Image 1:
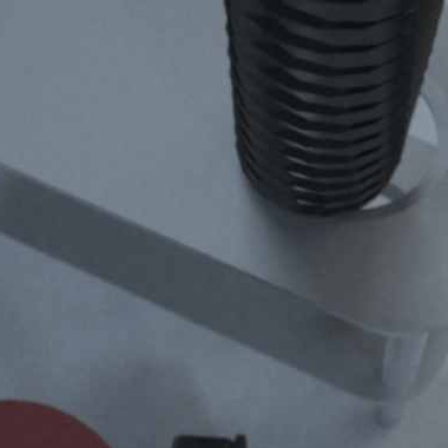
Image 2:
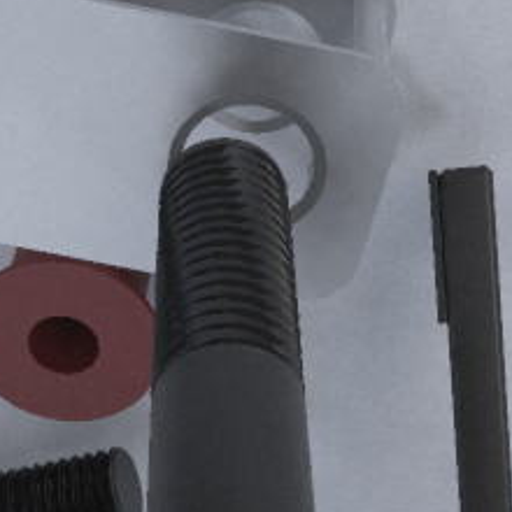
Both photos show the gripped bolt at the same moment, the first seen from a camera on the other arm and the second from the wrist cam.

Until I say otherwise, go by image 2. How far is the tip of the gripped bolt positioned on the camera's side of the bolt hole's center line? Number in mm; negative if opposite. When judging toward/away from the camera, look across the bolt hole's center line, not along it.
-4.0
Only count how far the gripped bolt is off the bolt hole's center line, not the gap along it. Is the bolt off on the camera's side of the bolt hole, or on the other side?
the other side
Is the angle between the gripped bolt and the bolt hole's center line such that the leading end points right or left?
left
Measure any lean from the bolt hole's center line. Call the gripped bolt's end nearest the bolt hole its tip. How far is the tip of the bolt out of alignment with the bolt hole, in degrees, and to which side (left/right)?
4 degrees, left
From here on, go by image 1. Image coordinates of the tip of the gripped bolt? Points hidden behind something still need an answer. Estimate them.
(319, 146)
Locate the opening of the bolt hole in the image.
(355, 129)
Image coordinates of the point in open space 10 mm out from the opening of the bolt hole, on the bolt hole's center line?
(356, 82)
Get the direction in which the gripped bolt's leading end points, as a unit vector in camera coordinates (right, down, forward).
[-0.07, 0.28, 0.96]
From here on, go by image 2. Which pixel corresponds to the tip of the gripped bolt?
(223, 191)
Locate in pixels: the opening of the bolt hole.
(247, 168)
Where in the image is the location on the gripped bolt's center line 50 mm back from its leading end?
(227, 395)
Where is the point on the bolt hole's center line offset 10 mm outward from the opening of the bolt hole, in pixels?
(244, 202)
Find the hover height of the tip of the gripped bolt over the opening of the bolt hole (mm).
0.8 mm
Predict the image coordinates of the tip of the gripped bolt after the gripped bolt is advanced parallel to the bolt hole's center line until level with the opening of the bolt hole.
(223, 189)
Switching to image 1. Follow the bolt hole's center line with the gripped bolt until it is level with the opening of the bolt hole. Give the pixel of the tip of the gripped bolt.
(319, 149)
